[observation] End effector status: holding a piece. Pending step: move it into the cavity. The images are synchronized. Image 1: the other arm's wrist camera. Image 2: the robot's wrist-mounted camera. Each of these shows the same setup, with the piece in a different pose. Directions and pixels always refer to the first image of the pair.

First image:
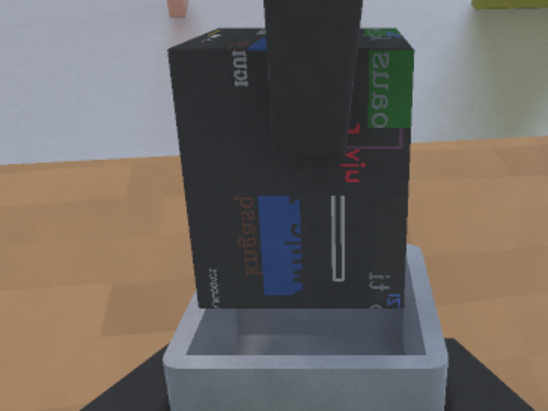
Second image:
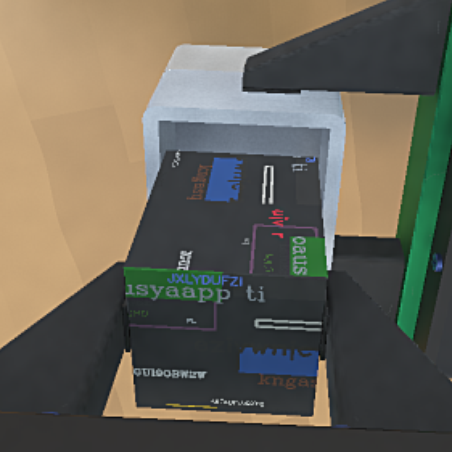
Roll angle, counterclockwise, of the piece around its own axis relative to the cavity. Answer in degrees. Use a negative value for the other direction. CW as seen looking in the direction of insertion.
0
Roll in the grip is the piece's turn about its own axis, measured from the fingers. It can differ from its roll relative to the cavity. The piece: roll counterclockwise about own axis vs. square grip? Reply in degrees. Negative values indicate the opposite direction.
-1
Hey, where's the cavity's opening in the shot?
(313, 294)
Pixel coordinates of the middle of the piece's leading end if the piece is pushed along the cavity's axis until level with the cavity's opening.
(309, 294)

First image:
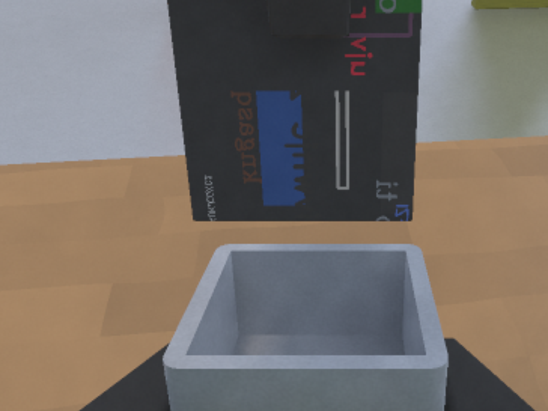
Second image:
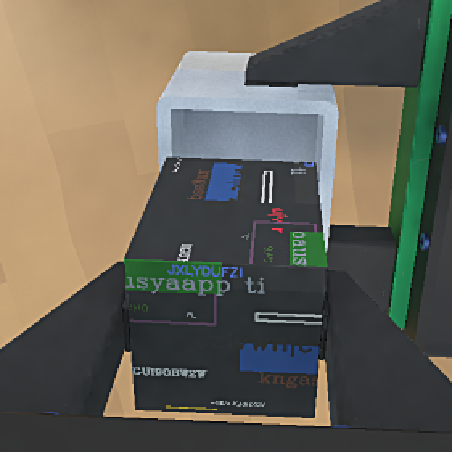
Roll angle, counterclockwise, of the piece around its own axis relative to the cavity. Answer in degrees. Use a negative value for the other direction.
0
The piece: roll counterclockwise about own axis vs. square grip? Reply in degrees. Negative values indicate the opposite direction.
0
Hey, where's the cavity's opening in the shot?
(313, 294)
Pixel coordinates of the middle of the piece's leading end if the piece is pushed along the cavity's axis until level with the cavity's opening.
(313, 294)

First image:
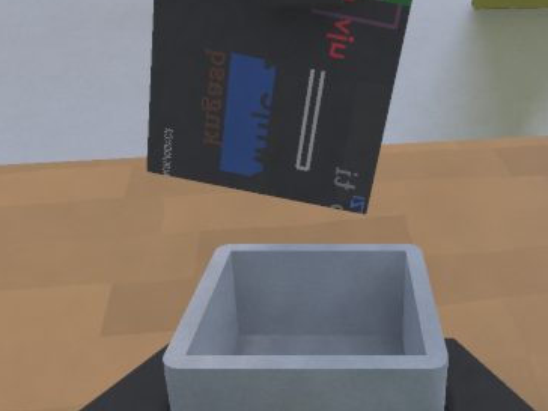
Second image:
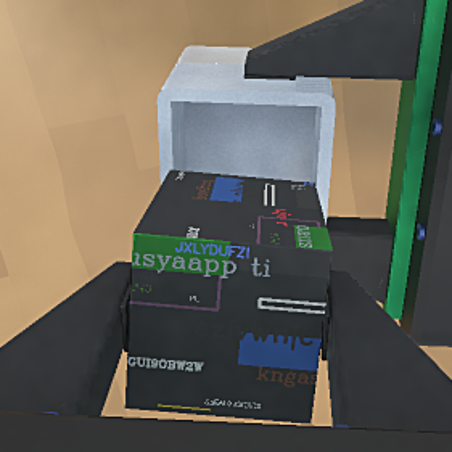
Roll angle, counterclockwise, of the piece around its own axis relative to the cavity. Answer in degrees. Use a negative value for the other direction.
-3
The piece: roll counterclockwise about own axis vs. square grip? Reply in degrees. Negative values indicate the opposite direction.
-3
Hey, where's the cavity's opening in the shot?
(313, 294)
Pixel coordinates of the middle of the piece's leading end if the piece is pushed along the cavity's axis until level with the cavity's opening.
(283, 293)

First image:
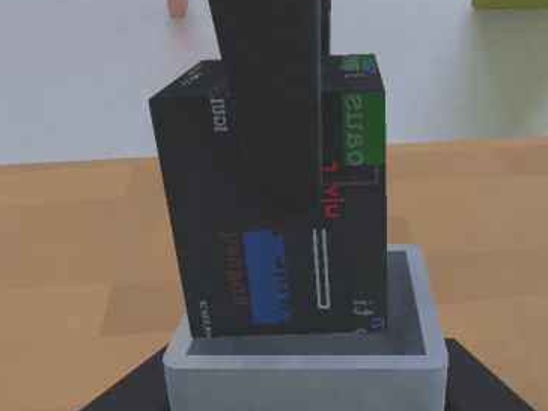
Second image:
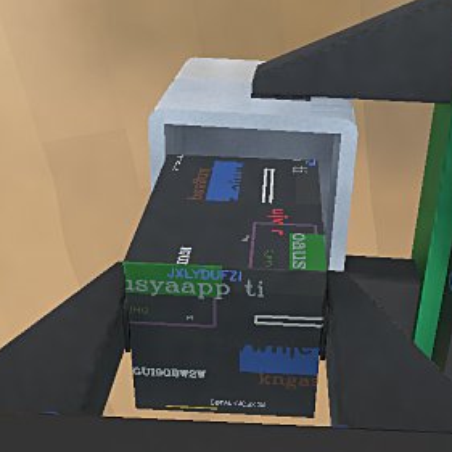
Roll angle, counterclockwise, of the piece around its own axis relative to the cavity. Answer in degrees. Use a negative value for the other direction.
0
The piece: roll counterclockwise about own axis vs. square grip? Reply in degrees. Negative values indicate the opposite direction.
0
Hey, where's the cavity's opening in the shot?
(313, 294)
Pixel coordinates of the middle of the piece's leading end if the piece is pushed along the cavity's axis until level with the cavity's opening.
(297, 290)

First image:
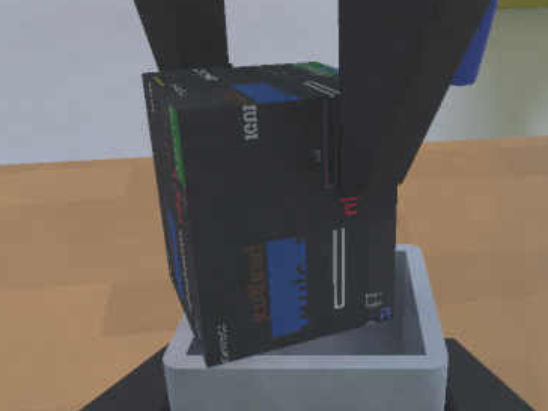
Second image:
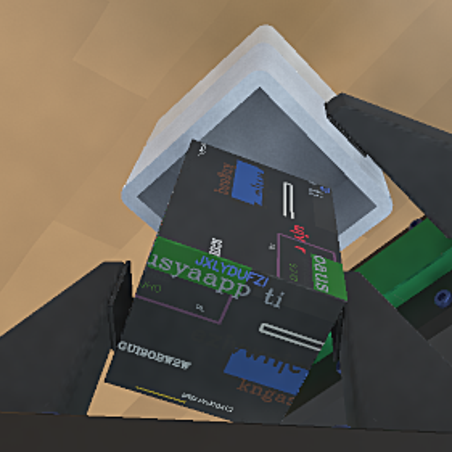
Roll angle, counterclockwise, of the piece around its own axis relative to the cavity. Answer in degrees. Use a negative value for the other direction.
+26
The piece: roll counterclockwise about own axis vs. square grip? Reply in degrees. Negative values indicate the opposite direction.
-19
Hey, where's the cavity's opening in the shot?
(313, 294)
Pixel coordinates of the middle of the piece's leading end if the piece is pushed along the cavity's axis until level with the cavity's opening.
(274, 297)
